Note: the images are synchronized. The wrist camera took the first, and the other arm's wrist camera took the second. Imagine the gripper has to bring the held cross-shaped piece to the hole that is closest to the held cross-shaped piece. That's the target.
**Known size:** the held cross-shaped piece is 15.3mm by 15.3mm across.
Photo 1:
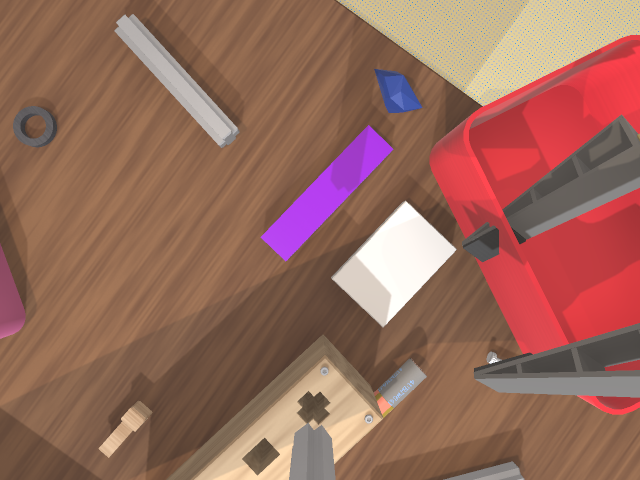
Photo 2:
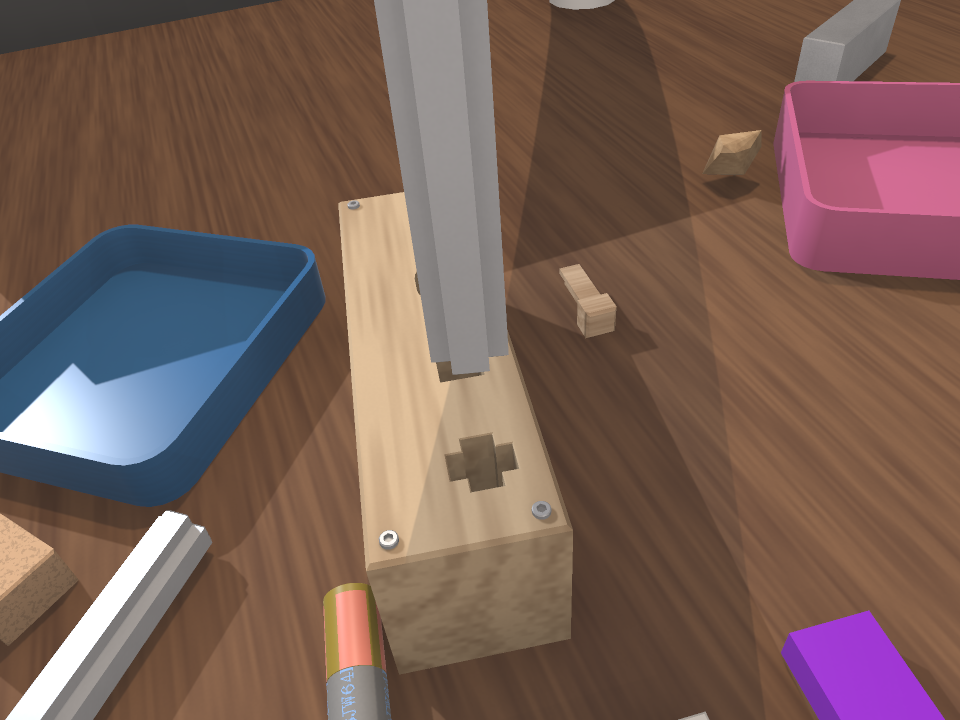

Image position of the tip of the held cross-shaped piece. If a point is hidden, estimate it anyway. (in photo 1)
[312, 441]
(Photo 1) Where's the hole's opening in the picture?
[313, 407]
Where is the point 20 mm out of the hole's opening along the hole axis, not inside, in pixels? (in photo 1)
[313, 425]
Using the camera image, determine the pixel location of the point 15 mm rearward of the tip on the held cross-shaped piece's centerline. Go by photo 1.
[312, 460]
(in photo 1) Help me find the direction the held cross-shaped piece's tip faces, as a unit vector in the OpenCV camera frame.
[-0.01, 0.01, 1.00]
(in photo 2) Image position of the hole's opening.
[482, 461]
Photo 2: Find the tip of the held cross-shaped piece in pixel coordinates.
[469, 349]
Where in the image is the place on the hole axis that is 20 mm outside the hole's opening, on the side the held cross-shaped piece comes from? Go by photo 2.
[475, 400]
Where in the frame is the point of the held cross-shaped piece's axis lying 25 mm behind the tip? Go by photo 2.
[457, 245]
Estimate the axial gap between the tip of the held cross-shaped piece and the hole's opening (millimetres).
33.9
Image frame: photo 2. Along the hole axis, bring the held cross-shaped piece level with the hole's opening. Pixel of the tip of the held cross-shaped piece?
[481, 458]
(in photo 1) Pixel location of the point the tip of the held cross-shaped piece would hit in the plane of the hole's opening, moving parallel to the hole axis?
[312, 408]
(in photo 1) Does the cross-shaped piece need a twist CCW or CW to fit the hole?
It needs a 6.3° twist CCW.
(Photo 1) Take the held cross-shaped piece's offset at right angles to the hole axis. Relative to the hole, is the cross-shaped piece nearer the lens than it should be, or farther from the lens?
Farther
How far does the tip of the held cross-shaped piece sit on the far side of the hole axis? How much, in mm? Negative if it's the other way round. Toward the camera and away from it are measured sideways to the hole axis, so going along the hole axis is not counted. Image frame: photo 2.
+0.8
